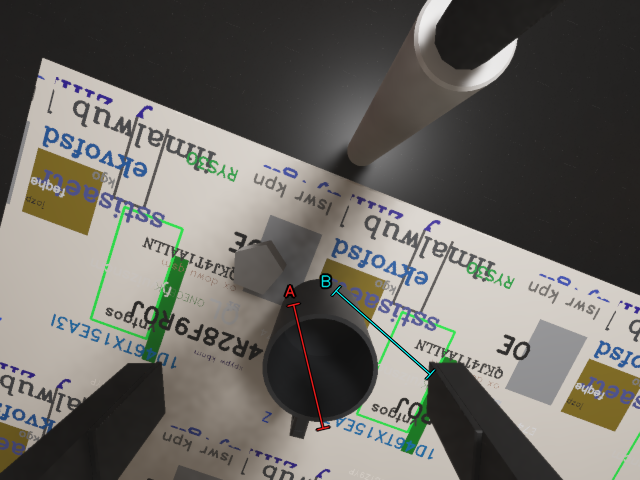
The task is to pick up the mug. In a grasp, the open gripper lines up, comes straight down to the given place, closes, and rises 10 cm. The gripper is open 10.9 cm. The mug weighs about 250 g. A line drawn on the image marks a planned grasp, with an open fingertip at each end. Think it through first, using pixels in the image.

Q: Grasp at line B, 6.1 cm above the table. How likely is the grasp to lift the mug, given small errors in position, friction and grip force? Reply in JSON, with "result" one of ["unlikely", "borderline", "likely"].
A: Open fingertips: [336, 290] and [430, 374]
Way in: a finger hits the mug at [327, 315].
Answer: {"result": "unlikely"}
